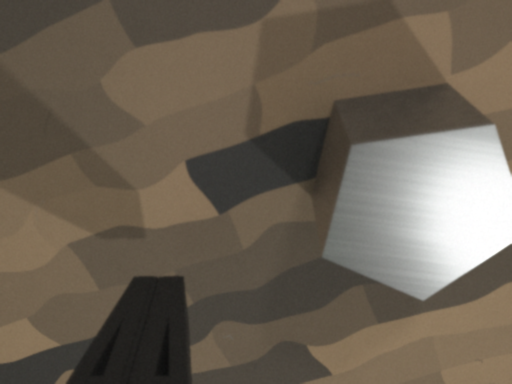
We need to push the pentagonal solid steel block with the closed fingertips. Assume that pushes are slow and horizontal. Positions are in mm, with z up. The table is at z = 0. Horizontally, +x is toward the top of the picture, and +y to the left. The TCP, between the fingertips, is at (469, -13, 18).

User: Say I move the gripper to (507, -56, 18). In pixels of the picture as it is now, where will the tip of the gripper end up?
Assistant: (364, 145)

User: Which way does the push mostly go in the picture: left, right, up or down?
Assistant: right

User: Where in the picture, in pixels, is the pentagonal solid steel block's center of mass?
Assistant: (406, 186)

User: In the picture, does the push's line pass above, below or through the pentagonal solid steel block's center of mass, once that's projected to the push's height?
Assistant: Above it

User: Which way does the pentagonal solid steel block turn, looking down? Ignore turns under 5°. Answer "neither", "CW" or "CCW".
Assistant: CW

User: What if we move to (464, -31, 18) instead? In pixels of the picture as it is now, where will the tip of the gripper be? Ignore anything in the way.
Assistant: (241, 315)
